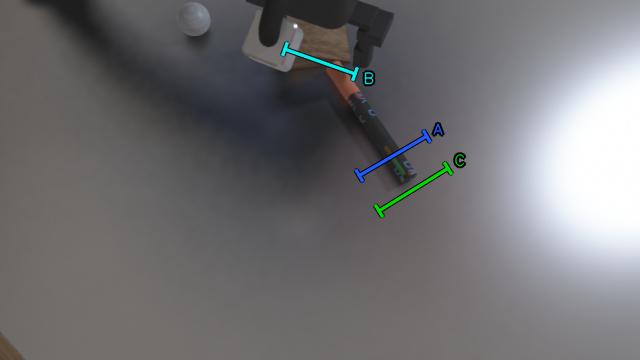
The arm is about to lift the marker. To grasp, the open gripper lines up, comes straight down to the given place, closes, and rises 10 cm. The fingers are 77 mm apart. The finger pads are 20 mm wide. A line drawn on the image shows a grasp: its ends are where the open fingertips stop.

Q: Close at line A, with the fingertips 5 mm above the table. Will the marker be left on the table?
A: No
